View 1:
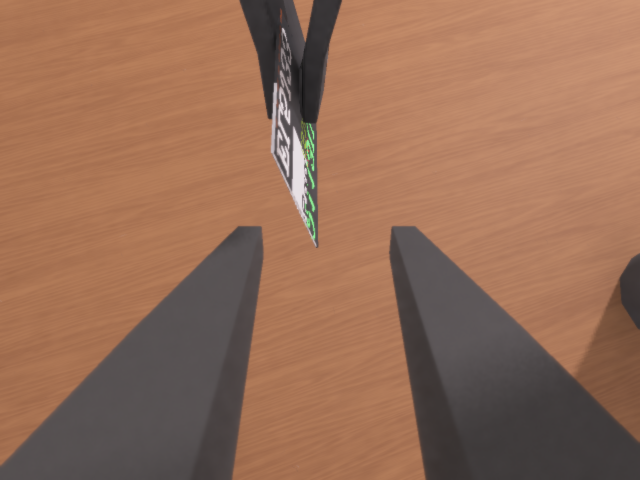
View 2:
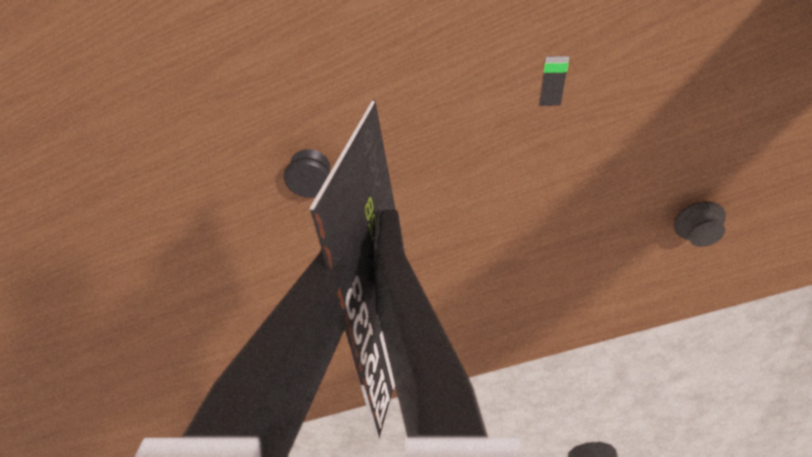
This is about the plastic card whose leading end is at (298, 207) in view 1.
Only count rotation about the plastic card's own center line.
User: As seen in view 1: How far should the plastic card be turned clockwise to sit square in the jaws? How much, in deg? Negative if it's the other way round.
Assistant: 12.3
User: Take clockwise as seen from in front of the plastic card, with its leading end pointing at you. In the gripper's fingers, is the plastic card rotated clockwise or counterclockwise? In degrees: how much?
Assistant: counterclockwise, 12.3°
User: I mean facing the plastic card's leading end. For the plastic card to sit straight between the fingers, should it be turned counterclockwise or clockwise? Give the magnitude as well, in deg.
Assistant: clockwise, 12.3°
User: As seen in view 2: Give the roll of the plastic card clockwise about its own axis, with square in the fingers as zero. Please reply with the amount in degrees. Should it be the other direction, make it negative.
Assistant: 12.3
